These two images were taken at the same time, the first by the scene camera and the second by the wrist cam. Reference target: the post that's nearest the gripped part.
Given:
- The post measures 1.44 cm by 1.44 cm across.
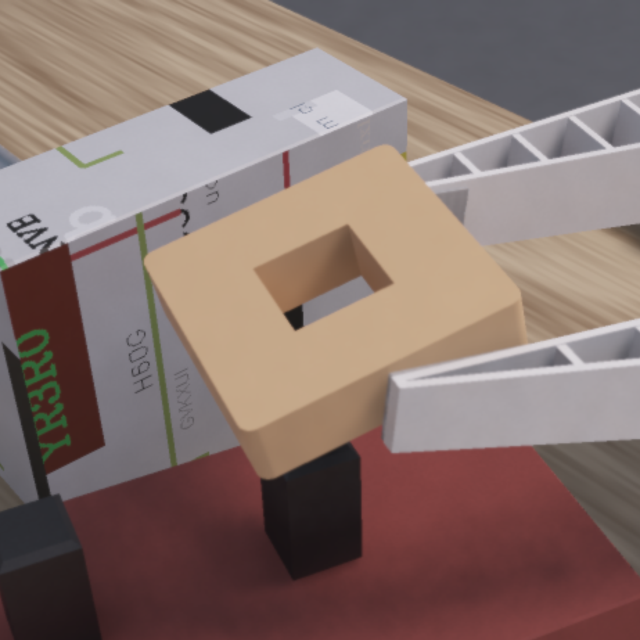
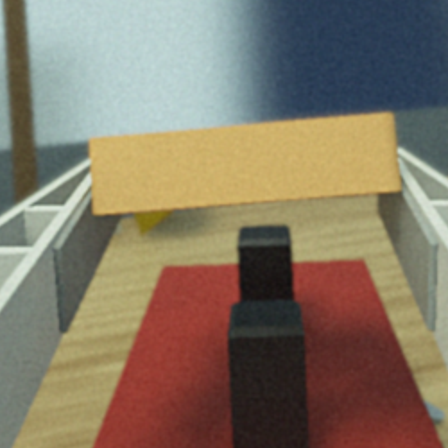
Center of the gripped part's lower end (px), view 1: [337, 327]
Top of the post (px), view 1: [307, 438]
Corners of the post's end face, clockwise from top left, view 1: [265, 428], [324, 410], [350, 449], [290, 468]
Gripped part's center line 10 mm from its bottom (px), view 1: [324, 285]
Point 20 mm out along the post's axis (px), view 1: [303, 352]
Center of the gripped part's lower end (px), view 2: [250, 197]
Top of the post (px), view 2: [265, 313]
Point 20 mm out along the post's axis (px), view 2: [260, 212]
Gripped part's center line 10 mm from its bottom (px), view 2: [246, 143]
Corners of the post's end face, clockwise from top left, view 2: [236, 301], [293, 299], [296, 325], [234, 327]
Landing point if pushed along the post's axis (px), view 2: [256, 326]
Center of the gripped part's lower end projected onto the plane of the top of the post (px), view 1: [340, 435]
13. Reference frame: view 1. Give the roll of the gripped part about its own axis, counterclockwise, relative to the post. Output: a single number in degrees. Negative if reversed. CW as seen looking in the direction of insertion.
0
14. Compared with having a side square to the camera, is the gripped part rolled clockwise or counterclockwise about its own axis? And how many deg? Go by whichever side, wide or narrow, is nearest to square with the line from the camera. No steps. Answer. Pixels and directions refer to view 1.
Counterclockwise, 14°
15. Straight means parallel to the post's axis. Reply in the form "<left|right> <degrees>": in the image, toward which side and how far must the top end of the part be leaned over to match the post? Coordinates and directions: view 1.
right 10
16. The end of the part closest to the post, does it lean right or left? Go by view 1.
It leans right.
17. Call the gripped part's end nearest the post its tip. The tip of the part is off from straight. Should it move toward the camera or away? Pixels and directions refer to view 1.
toward
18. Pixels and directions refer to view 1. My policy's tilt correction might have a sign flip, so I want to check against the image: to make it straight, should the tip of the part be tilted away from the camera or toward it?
The tip should be tilted toward the camera.
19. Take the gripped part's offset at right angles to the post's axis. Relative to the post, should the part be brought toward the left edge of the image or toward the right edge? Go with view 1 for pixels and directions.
It should be brought toward the left edge.
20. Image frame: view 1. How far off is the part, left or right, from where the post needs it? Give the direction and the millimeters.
5.9 mm right
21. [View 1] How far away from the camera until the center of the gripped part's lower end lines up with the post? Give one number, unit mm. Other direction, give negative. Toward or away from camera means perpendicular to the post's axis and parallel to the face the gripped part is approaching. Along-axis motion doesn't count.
-0.6
